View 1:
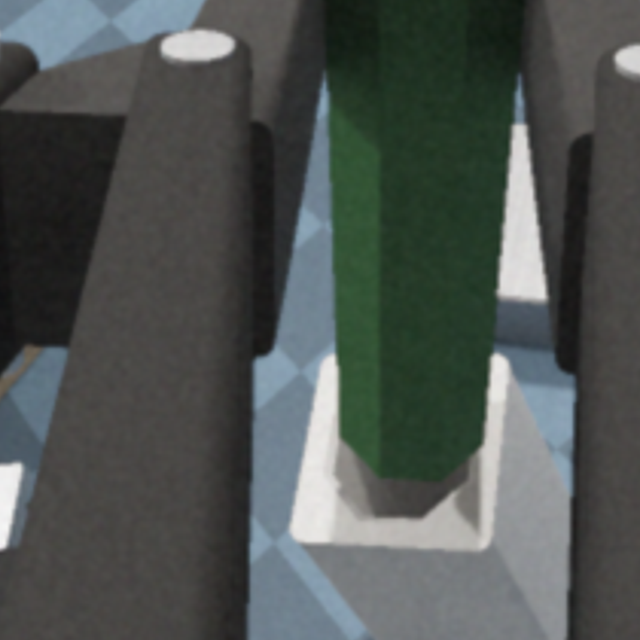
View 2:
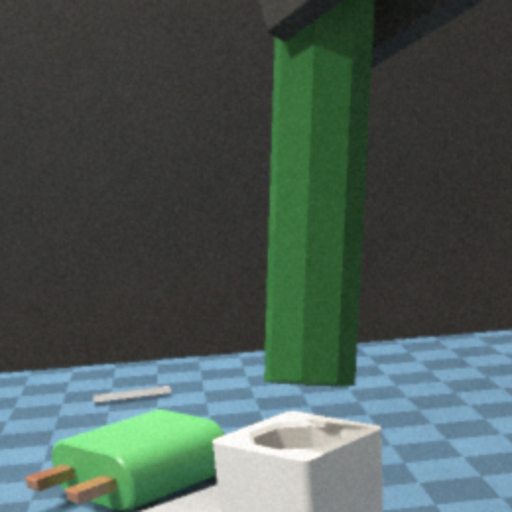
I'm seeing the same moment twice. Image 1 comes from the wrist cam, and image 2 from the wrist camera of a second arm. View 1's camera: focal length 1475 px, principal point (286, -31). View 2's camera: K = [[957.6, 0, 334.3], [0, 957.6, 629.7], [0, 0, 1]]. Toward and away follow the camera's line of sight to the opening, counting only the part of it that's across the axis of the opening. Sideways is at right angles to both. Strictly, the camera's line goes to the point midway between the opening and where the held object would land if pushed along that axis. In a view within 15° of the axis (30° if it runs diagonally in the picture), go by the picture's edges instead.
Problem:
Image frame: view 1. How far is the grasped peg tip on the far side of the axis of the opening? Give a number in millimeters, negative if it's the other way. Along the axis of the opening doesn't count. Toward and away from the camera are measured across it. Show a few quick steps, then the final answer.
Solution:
View 1: tip at (411, 413), opening at (401, 445)
View 2: tip at (309, 383), opening at (297, 434)
Let g be the gap along the axis, d the offset away from view 1's camera, and s the offset to the right in view 1
s ≈ 3.3 mm
In view 1 it looks 2.5 mm out along the axis: 0.52 g + 0.86 d - 0.01 s = 2.5
In view 2 it looks 10.1 mm out along the axis: 0.96 g + 0.02 d + 0.28 s = 10.1
Solving: g = 9.6 mm, d = -2.9 mm
Answer: -2.9

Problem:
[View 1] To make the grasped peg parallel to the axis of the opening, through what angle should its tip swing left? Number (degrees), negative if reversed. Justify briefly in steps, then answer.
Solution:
Tip at (411, 413)
50 mm back along its center line: (419, 145)
If it were straight, that would be at (274, 178)
The difference has a component of 140.4 px right
At about 9.87 px/mm, that's 140.4 / 9.87 = 14.2 mm
Its rear end leans asin(14.2 / 50) = 16° that way, so its tip points left
Answer: -16

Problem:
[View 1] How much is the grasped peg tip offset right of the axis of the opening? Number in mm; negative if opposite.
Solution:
3.3
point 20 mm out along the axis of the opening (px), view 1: (354, 369)
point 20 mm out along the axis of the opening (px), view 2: (290, 336)
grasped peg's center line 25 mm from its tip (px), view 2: (314, 256)
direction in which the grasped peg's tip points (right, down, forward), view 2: [-0.05, 0.98, 0.20]
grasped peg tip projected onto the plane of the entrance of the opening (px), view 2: (312, 429)
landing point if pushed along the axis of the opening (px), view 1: (432, 449)

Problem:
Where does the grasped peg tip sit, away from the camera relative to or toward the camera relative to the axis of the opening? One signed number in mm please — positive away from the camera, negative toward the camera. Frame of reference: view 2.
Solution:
3.0

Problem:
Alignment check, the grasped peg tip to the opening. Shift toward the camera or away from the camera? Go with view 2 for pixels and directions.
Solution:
toward
